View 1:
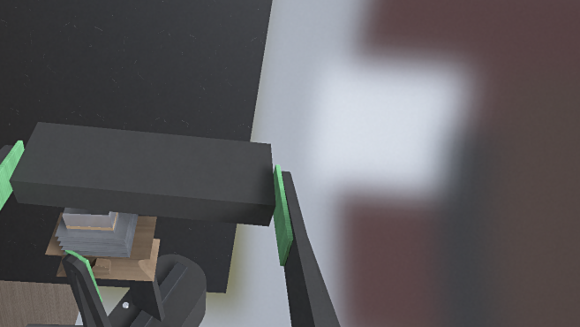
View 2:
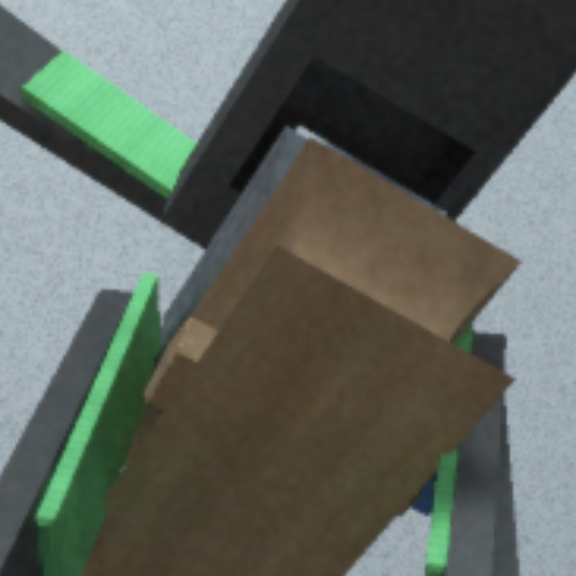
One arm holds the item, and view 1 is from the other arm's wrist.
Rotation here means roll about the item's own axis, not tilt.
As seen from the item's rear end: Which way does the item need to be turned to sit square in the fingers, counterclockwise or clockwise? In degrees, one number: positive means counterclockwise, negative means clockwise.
27.8

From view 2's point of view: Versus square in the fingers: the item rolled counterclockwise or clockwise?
clockwise

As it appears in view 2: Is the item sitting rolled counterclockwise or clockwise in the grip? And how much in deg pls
clockwise, 27.8°

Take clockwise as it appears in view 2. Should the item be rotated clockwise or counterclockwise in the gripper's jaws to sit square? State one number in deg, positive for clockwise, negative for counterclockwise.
-27.8

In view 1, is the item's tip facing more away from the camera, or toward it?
toward
